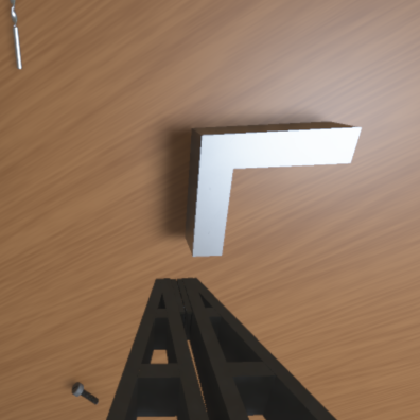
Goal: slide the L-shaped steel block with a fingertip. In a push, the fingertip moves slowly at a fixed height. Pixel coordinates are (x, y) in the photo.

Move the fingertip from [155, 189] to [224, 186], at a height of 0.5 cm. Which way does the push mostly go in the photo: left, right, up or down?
right

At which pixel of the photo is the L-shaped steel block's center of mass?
[240, 171]

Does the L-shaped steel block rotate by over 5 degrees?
Yes.
